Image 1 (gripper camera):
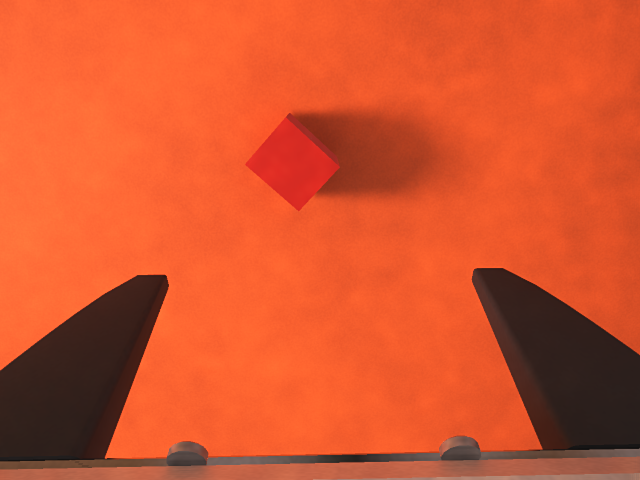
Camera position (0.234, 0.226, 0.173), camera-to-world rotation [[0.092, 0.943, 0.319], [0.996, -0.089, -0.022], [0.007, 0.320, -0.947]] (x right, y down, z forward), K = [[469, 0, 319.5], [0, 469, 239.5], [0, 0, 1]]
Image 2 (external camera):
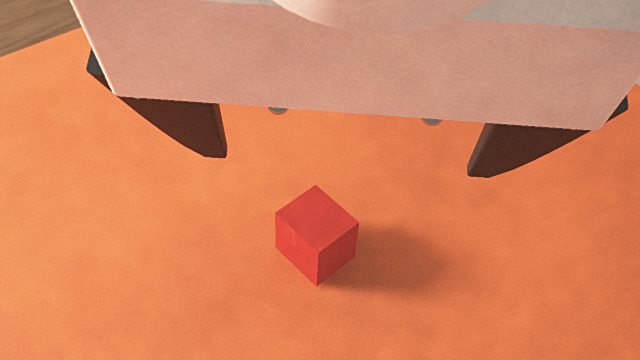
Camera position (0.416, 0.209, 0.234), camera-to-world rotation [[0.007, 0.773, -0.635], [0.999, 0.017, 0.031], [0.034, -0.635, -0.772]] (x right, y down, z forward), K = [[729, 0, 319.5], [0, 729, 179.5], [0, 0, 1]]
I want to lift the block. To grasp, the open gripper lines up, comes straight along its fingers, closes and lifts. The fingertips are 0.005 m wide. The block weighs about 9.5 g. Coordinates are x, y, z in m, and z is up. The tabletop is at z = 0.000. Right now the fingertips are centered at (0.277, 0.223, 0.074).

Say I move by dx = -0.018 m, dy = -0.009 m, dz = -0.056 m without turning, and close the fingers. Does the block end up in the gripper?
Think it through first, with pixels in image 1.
Open fingertips: (181, 165) and (393, 160)
Their height above the table: 0.018 m
Way in: clear.
The fingers overlap it by 0.005 m from their tips.
Width at the pads: 0.030 m
Once gripped, the pads press on it head-on.
Weight: about 9.5 g
Center of mass: (293, 160)
The pads can hold that.
Answer: Yes.
